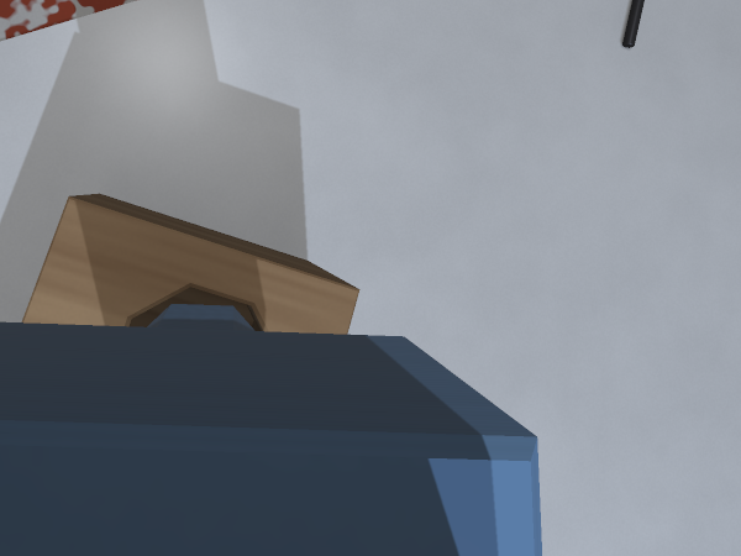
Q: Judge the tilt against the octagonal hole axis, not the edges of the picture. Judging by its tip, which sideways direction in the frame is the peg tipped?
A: Right

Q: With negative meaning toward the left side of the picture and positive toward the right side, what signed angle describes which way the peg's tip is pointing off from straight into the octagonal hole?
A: +5°

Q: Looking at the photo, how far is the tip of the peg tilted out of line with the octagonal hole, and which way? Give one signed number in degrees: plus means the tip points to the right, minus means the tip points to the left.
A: 5°

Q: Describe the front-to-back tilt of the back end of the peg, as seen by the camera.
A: Leaning toward the camera

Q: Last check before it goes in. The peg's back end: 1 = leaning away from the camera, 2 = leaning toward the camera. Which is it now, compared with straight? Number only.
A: 2

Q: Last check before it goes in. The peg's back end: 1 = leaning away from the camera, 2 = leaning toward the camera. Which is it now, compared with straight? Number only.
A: 2
